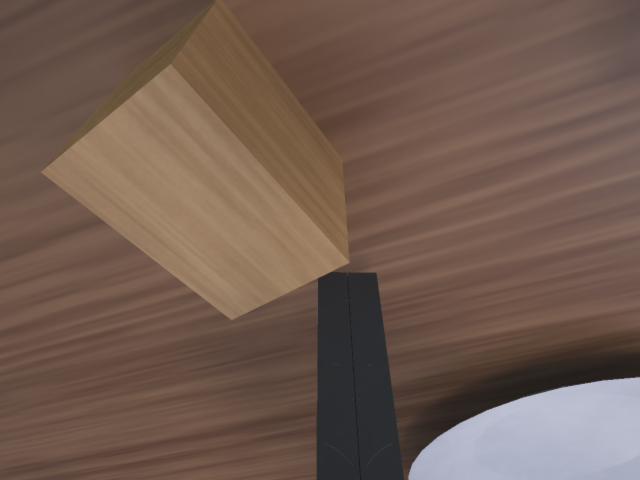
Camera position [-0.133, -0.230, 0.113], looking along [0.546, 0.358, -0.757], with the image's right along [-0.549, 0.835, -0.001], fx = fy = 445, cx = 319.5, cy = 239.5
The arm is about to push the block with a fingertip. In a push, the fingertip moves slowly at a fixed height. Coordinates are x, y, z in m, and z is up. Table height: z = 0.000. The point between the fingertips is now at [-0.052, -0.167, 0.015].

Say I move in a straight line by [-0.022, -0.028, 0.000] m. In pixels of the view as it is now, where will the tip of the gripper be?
[308, 195]

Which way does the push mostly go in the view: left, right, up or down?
up

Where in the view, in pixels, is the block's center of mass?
[225, 163]

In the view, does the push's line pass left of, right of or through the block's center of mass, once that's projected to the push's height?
Right of it

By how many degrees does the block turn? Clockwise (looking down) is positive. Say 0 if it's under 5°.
-7
